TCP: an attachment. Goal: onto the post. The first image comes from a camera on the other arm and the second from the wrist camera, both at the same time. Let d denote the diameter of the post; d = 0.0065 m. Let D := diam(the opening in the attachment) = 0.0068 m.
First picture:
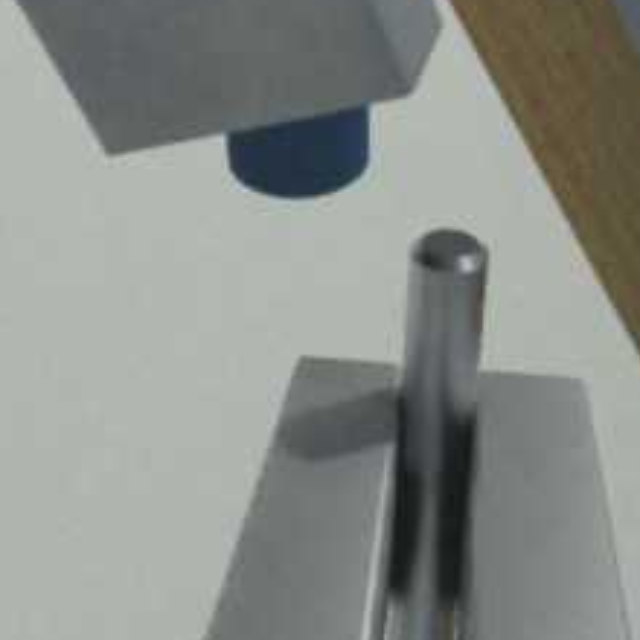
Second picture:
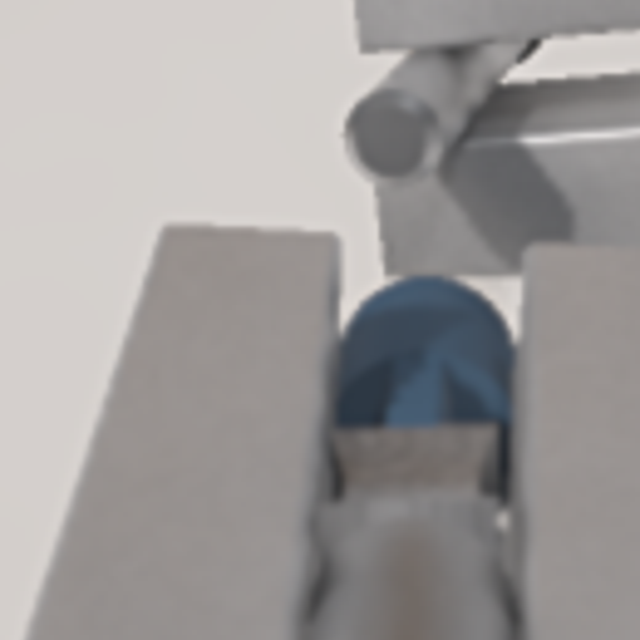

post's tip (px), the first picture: (449,242)
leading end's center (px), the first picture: (299,159)
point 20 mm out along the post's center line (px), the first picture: (467,8)
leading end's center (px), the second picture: (427,362)
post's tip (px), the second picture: (390,141)
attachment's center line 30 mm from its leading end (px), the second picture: (416,565)
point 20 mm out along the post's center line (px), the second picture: (322,217)
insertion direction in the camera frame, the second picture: [0.16, -0.08, 0.98]
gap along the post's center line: 7.6 mm
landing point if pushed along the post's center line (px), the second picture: (447,325)
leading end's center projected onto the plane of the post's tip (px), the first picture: (297,246)
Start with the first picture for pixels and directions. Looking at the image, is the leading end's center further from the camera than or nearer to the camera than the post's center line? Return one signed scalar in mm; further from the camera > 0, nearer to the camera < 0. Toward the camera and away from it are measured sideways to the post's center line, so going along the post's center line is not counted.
-1.6
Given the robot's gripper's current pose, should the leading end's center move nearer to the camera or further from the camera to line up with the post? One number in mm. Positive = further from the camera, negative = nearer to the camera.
1.6
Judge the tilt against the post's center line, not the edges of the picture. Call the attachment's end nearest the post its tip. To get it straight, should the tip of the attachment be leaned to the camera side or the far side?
Lean it 8.6° to the camera side.
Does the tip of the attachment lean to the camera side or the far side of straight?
It leans to the far side, by 8.6°.
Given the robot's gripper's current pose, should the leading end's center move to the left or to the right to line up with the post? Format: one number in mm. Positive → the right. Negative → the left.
12.1
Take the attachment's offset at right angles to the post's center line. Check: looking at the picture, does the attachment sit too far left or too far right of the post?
Too far left
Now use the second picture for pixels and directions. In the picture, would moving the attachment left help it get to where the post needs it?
Yes
